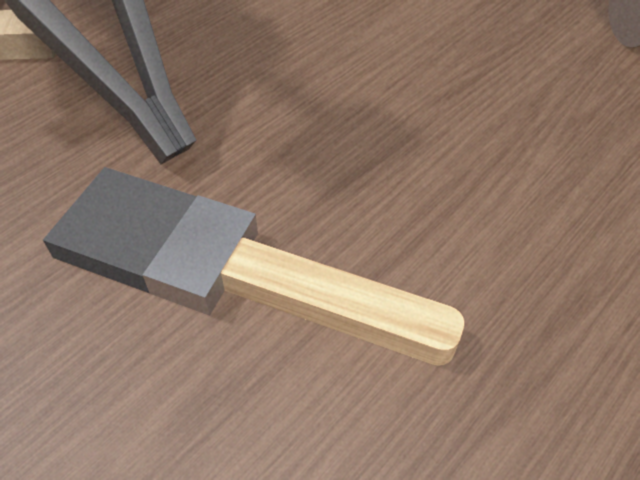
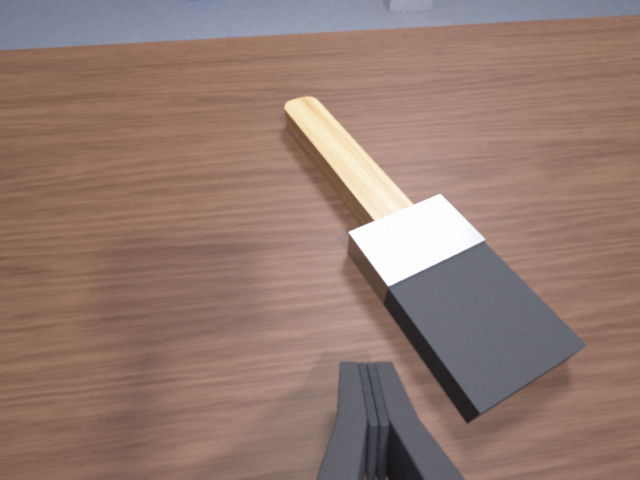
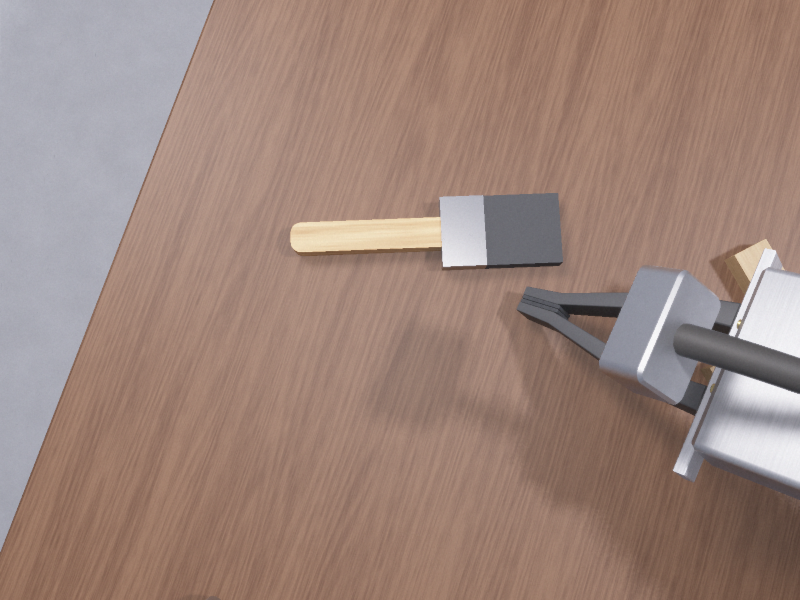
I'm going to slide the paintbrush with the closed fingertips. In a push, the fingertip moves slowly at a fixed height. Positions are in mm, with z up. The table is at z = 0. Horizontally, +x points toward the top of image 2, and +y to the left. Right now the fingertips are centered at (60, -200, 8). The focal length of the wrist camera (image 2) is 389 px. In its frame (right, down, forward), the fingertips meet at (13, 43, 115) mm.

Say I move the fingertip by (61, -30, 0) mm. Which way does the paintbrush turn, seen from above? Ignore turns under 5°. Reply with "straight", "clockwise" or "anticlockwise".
anticlockwise
